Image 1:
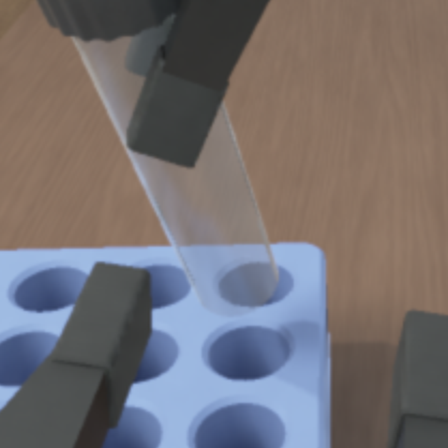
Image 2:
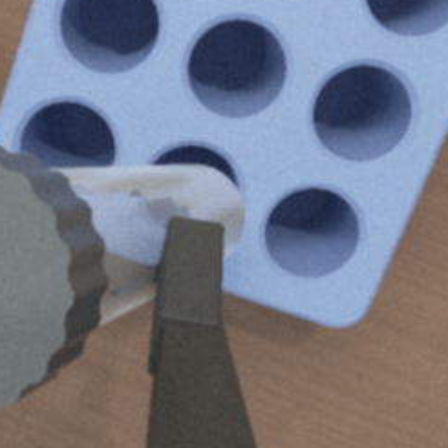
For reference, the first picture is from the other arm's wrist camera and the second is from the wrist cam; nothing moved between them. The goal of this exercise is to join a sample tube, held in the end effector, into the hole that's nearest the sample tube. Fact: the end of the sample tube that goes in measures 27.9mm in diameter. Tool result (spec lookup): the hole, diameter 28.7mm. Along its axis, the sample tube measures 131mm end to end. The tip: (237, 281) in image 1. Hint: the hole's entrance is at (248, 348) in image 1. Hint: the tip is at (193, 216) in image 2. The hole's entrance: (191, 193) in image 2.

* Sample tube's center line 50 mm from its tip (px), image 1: (198, 184)
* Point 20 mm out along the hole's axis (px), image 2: (192, 211)
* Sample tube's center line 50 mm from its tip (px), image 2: (137, 231)
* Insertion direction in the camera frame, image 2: [0.02, -0.25, 0.97]
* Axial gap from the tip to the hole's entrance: 29.4 mm
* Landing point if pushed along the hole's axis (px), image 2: (191, 189)
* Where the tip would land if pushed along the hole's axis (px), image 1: (245, 348)
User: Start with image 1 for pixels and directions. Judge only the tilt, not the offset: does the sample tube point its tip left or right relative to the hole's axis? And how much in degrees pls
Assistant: Right, 9 degrees
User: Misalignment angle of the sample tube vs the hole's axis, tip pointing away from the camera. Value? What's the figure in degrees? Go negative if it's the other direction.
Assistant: 18
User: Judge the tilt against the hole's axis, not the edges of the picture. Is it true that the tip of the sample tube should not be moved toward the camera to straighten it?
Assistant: No
